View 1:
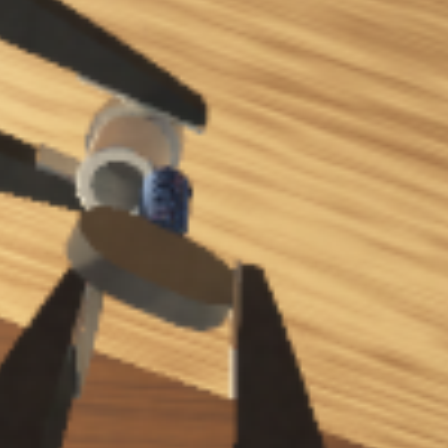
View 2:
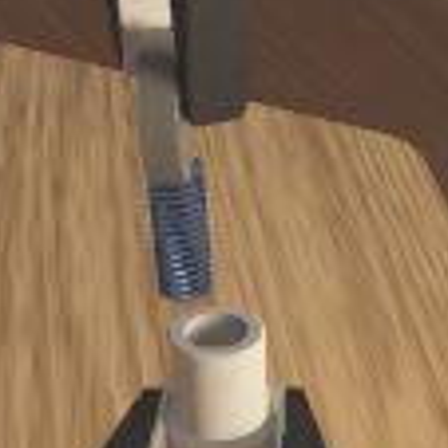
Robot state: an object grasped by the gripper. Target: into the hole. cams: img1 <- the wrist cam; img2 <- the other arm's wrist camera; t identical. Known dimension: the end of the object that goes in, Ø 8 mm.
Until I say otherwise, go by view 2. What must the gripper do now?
Tilt the object's tail end 2° closer to the camera, pivoting on its tip. Shift the object 3.9 mm right and 7.3 mm closer to the camera. Then push it straight in.
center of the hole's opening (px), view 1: (118, 187)
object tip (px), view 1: (167, 188)
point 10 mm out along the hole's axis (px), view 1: (109, 213)
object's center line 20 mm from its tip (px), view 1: (157, 244)
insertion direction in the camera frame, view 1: [0.04, -0.46, 0.89]
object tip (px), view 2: (185, 289)
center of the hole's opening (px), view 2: (216, 330)
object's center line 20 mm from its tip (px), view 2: (173, 158)
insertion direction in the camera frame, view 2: [-0.01, 0.79, 0.61]
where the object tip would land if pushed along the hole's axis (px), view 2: (186, 304)
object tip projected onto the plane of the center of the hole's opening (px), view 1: (169, 182)

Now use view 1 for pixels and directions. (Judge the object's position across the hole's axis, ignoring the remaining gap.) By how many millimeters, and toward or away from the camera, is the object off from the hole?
3.6 mm toward the camera.

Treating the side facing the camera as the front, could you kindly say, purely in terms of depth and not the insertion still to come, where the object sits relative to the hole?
In front of it
